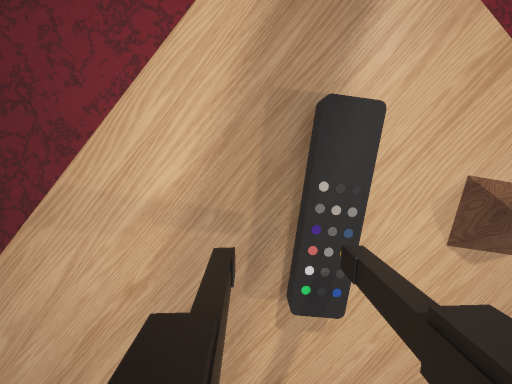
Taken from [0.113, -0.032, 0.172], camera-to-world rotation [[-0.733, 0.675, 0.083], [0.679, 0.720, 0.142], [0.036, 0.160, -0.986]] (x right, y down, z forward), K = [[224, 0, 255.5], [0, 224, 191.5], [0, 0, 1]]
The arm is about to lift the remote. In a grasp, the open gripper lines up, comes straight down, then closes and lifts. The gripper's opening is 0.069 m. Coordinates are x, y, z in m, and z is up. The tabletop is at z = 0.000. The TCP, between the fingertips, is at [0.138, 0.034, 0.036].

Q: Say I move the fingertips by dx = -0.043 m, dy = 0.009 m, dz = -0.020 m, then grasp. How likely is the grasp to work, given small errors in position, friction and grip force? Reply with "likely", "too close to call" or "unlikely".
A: too close to call
